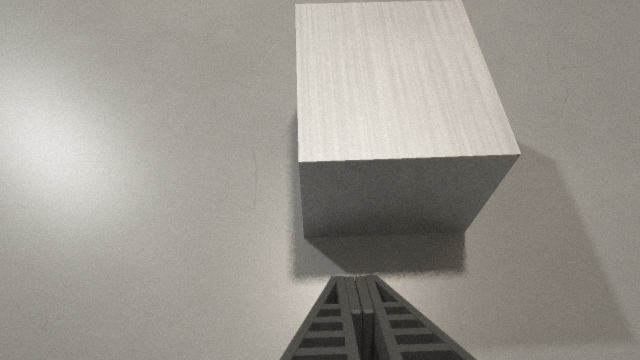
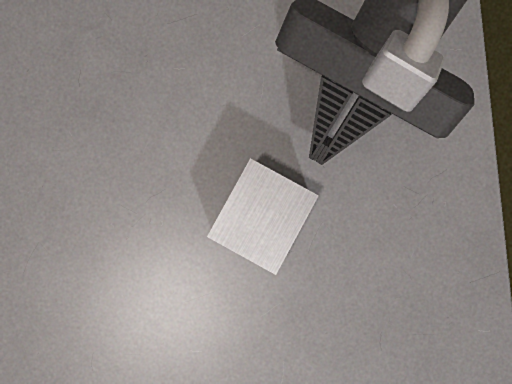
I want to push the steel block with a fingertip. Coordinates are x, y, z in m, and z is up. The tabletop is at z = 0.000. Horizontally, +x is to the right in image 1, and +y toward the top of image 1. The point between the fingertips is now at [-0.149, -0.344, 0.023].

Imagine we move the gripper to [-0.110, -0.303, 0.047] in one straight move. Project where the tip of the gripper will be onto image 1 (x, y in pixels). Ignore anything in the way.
[509, 111]

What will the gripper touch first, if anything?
The steel block
